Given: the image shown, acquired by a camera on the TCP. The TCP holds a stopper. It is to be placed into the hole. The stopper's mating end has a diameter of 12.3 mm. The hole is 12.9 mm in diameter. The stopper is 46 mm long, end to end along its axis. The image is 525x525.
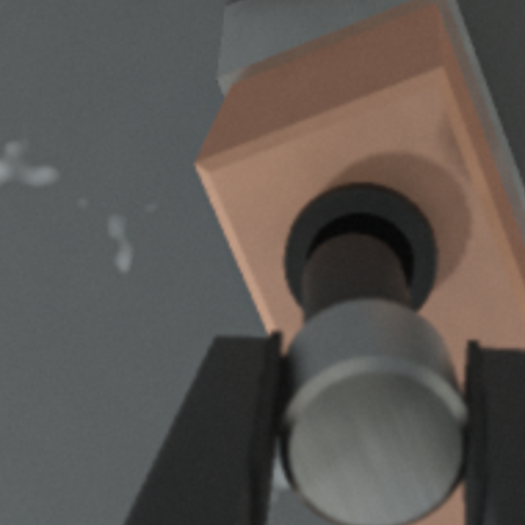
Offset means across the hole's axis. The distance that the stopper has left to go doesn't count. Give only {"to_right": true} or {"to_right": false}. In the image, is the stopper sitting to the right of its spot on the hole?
{"to_right": false}

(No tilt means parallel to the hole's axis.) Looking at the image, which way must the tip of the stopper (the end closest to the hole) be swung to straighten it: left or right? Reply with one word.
right

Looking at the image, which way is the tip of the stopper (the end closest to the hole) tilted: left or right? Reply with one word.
left
